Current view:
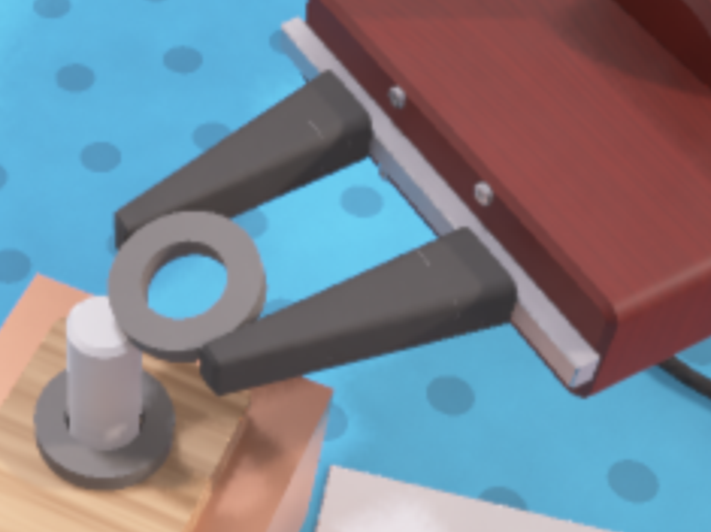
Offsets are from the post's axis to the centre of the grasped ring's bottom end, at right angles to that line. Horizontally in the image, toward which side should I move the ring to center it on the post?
The left.

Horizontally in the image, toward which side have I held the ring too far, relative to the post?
The right.

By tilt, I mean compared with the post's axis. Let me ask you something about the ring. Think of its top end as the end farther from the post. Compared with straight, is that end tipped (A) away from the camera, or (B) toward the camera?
B

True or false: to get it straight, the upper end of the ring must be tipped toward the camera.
False

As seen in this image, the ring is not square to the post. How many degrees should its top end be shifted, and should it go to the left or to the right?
14 degrees, to the right

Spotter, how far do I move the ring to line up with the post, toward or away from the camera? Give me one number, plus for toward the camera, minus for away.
+5.2 mm

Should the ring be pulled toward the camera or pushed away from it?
pulled
